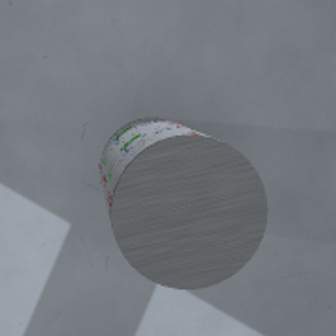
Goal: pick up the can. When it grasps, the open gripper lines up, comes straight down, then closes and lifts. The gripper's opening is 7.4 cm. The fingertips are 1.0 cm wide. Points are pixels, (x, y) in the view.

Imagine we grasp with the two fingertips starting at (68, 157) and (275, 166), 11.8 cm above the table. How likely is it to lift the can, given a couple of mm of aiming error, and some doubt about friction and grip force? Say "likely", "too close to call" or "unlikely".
too close to call
